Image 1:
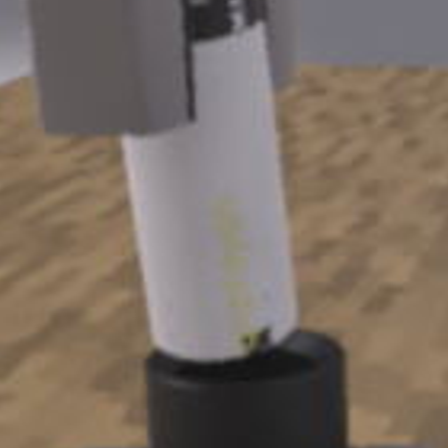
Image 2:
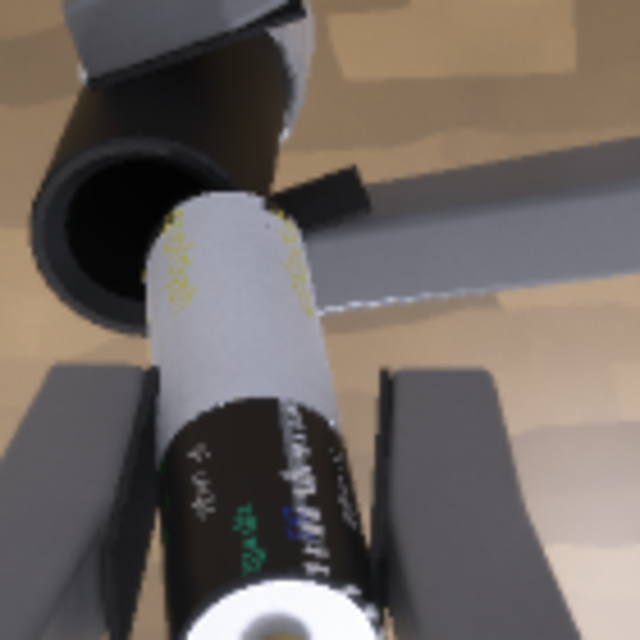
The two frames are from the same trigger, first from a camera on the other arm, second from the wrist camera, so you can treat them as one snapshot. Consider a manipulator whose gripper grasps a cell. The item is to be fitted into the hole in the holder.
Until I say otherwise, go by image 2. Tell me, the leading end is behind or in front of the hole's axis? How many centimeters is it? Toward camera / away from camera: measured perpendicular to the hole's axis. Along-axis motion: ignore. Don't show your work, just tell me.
0.36 cm in front

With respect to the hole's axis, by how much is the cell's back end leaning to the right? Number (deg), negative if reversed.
11

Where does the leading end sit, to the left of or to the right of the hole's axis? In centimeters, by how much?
0.76 cm right
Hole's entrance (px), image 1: (245, 353)
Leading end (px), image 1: (225, 328)
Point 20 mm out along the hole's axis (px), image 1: (237, 167)
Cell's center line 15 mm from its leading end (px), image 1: (206, 187)
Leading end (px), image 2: (224, 259)
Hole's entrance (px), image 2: (143, 241)
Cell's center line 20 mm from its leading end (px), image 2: (242, 391)
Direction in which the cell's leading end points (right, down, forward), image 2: [-0.14, -0.37, 0.92]
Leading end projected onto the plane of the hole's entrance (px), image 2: (231, 229)
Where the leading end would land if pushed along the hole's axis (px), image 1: (228, 379)

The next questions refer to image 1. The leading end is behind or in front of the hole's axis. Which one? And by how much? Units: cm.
0.82 cm in front

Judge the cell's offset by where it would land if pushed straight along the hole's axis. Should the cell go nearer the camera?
No
